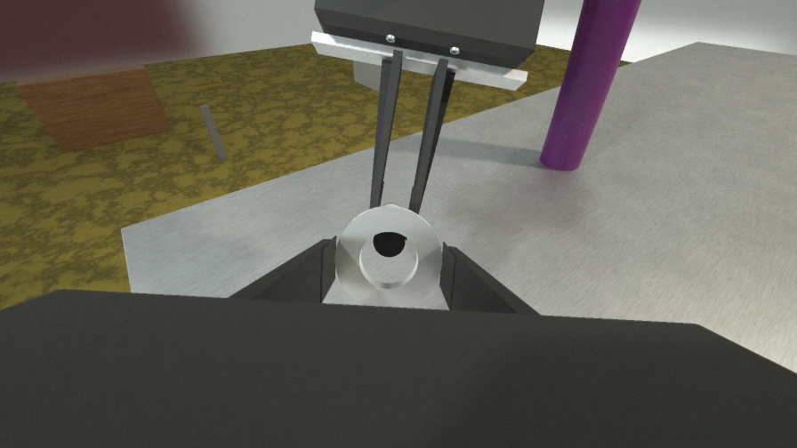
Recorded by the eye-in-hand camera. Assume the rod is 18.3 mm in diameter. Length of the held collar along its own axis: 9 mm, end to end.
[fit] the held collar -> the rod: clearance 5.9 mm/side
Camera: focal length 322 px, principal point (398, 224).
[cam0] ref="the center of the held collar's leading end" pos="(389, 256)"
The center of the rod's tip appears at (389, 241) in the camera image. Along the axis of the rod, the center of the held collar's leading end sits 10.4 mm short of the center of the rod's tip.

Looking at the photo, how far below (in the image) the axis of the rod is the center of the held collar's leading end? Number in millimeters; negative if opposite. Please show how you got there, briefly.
Leading end at (389, 256), rod at (389, 241)
Gap along the axis ≈ 10.4 mm
Pushed straight on, it lands at (389, 251)
Its miss has a component of 10.1 px down in the image
Scale that way ≈ 1.72 px/mm
Offset = 10.1 / 1.72 = 5.9 mm
Answer: +5.9
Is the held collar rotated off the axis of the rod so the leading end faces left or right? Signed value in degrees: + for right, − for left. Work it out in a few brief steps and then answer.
Leading end at (389, 256)
10 mm back along its center line: (388, 261)
If it were straight, that would be at (388, 261)
The difference has a component of 0.0 px left
At about 1.97 px/mm, that's 0.0 / 1.97 = 0.0 mm
Its tail end leans asin(0.0 / 10) = 0° that way
Answer: 0
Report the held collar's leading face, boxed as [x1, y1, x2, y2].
[337, 205, 439, 304]
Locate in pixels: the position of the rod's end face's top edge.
(389, 225)
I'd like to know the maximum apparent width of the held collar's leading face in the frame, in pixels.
102 px
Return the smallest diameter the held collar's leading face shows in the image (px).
98 px
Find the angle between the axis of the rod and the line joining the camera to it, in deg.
12 degrees
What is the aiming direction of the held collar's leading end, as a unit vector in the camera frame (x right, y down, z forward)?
[-0.01, -0.15, 0.99]
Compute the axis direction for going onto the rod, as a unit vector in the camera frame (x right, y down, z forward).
[-0.01, -0.15, 0.99]
